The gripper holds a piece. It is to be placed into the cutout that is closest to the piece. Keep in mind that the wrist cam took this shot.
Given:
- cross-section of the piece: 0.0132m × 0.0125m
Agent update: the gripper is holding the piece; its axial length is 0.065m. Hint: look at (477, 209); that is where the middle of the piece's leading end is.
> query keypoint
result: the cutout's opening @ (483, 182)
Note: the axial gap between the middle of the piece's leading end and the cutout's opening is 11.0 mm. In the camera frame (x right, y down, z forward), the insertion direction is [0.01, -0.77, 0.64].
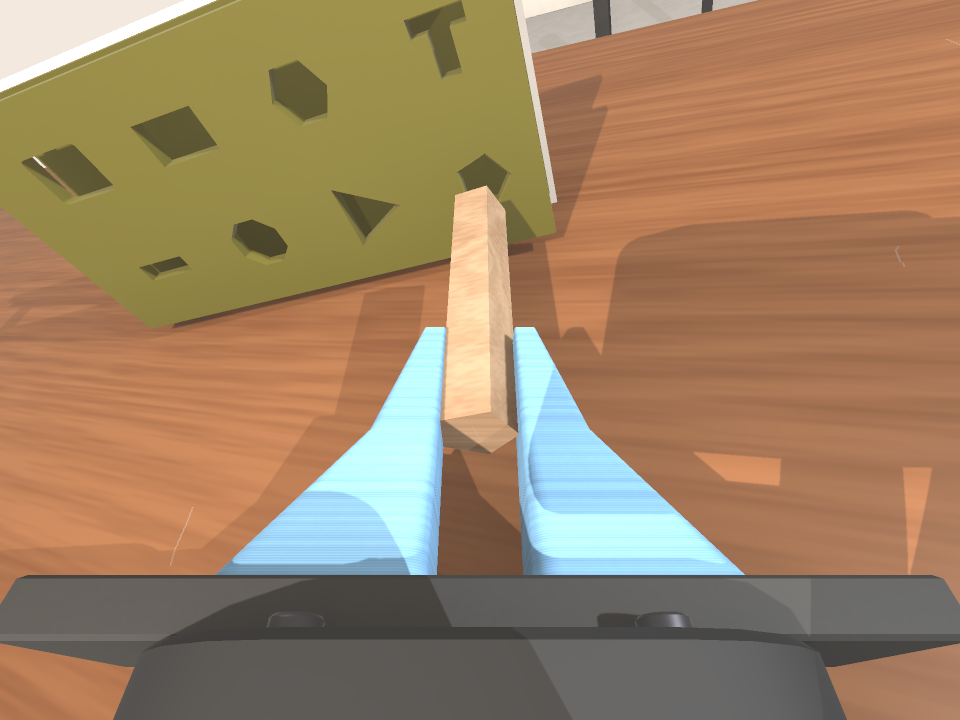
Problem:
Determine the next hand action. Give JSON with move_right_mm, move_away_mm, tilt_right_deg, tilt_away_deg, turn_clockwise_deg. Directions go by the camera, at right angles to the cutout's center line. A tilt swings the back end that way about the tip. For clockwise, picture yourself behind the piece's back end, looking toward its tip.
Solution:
{"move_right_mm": 1.5, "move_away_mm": -1.5, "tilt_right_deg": 0, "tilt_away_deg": 0, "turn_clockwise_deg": -16}

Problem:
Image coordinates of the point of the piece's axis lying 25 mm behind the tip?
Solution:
(477, 272)

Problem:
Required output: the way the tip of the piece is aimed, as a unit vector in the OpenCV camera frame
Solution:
[0.00, -0.77, 0.64]

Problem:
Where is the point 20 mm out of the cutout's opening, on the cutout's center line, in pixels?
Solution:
(483, 225)

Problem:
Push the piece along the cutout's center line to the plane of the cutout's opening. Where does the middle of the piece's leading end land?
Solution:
(478, 187)

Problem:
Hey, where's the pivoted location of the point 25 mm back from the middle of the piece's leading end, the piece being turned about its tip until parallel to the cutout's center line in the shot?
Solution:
(476, 273)
